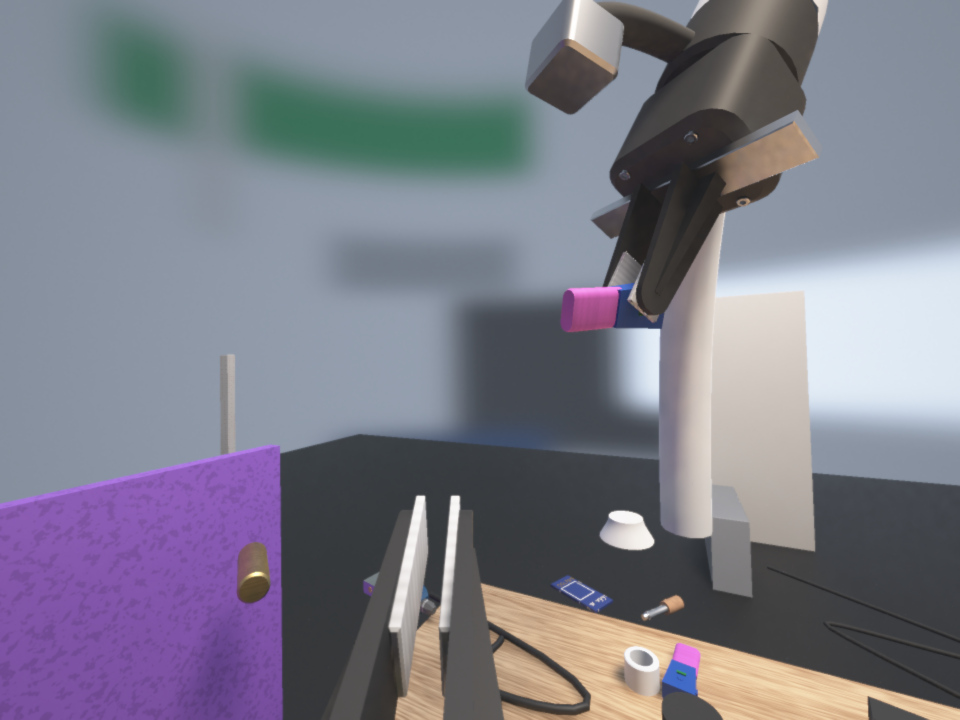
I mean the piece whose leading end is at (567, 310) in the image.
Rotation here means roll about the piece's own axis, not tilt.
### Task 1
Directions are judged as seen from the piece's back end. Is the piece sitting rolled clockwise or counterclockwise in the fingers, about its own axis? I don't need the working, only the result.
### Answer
Counterclockwise
